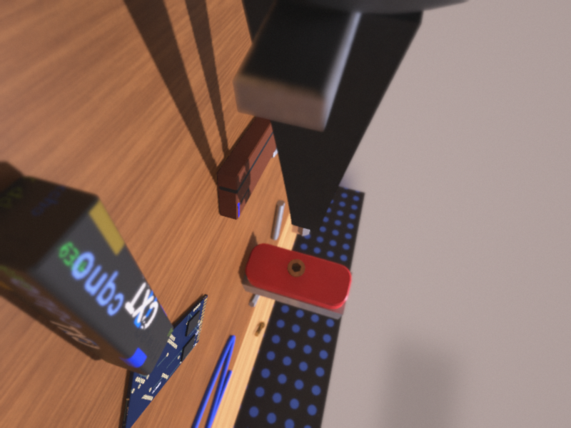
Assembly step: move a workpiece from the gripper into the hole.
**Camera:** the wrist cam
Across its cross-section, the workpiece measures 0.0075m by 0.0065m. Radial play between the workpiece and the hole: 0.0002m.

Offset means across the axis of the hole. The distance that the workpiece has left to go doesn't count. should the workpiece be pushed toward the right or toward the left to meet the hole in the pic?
toward the left
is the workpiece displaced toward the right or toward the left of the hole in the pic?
toward the right
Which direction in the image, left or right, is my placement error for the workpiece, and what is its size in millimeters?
Right, 2 mm
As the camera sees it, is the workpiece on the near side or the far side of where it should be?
the far side
